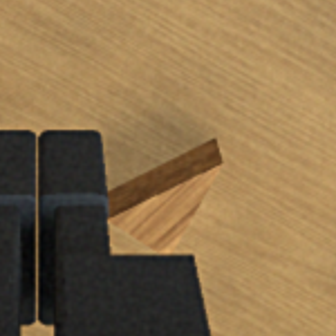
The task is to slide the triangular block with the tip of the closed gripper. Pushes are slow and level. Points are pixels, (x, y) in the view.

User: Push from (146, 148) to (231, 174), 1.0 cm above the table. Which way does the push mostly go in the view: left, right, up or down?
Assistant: right

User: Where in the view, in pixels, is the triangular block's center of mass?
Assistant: (163, 201)

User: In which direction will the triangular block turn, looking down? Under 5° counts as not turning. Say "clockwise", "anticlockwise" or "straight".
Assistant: clockwise
